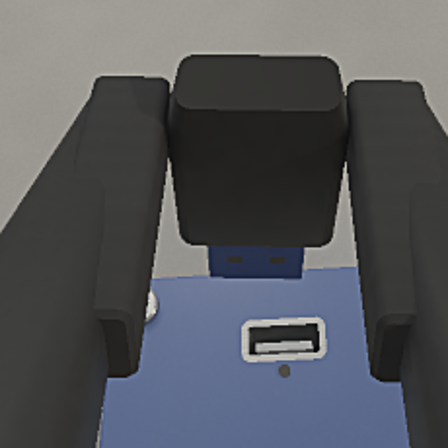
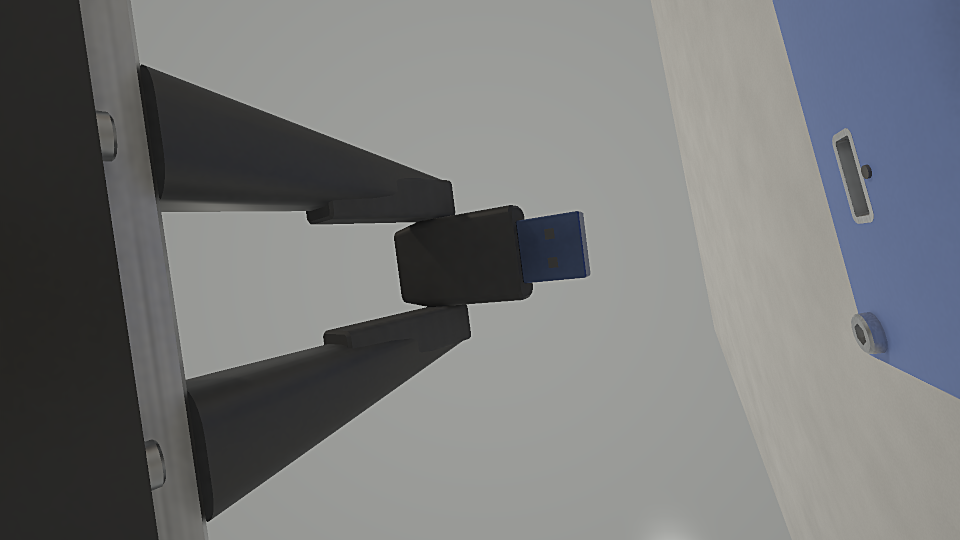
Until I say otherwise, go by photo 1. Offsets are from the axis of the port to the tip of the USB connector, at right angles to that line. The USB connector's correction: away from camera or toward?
Away from the camera.
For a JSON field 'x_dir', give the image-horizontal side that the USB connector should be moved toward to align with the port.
right
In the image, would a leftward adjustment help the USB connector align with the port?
No
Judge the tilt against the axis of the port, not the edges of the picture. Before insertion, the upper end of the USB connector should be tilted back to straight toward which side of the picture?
Left
